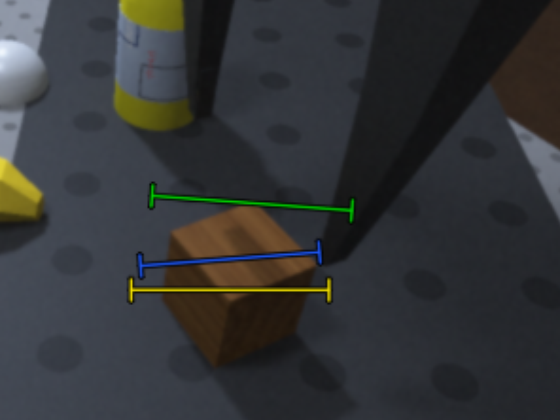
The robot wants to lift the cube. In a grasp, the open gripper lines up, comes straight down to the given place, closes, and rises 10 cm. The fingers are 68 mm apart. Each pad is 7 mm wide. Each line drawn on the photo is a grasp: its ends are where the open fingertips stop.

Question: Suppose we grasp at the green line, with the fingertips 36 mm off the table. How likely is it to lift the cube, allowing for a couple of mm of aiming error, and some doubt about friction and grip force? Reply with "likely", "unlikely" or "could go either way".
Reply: unlikely
